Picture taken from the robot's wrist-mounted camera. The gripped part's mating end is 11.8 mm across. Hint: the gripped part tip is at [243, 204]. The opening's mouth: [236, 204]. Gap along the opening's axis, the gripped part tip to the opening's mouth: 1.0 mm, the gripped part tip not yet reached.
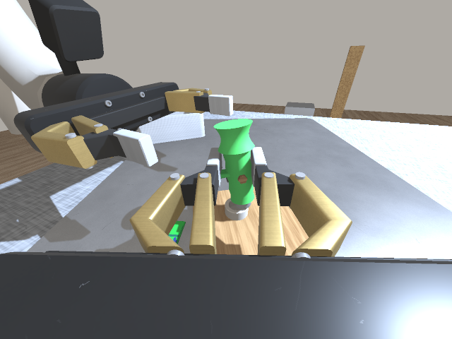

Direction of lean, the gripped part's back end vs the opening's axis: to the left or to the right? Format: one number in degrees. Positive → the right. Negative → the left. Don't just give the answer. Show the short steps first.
Lower end at [243, 204]
50 mm back along its center line: [235, 141]
If it were straight, that would be at [246, 143]
The difference has a component of 11.1 px to the left
At about 1.62 px/mm, that's 11.1 / 1.62 = 6.9 mm
Its back end leans asin(6.9 / 50) = 8° that way, so its lower end points to the right
Answer: -8
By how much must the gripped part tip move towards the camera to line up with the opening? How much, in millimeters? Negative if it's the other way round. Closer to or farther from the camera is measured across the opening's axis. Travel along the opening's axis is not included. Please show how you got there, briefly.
Lower end at [243, 204], opening at [236, 204]
Gap along the axis ≈ 1.0 mm
Pushed straight in, it lands at [243, 205]
Its miss has a component of 0.6 px nearer to the camera
Scale that way ≈ 0.91 px/mm
Offset = 0.6 / 0.91 = 0.7 mm
Answer: -0.7
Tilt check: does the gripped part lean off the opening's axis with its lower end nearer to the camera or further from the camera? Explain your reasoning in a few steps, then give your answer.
If it were straight, the gripped part would be seen about 47° from end-on
It's seen about 51° from end-on
Its back end leans 51 - 47 = 4° further from the camera, so its lower end points nearer to the camera
Answer: Nearer
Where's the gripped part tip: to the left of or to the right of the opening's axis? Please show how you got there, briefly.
Lower end at [243, 204], opening at [236, 204]
Gap along the axis ≈ 1.0 mm
Pushed straight in, it lands at [243, 205]
Its miss has a component of 6.7 px to the right
Scale that way ≈ 1.31 px/mm
Offset = 6.7 / 1.31 = 5.1 mm
Answer: Right
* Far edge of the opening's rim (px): [236, 199]
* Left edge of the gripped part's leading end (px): [235, 204]
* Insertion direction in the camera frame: [0.02, 0.85, 0.52]
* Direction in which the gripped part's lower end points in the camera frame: [0.15, 0.88, 0.45]
